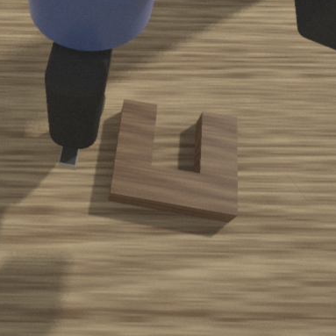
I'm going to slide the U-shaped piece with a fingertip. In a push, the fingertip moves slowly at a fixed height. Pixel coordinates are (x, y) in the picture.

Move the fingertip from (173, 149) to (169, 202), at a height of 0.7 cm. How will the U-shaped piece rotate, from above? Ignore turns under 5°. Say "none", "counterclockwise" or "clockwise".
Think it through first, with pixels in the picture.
In the picture, it goes mostly down.
The center of mass is at (173, 163).
The push's line passes through the center of mass.
Pushing down, through the center of mass, slides it with almost no turn.
Answer: none
